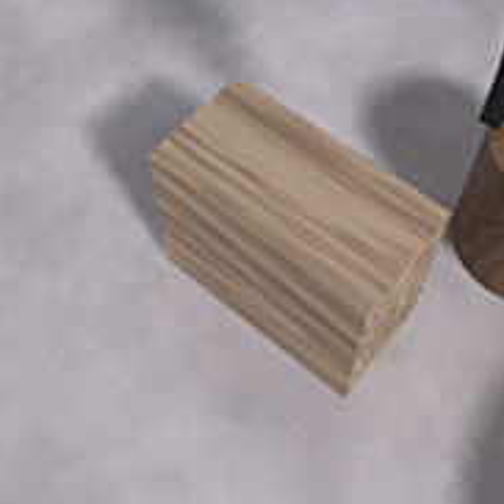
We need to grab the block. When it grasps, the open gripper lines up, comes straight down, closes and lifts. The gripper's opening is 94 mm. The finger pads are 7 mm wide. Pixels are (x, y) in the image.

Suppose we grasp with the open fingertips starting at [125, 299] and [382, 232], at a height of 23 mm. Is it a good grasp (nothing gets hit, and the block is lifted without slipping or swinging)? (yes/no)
yes
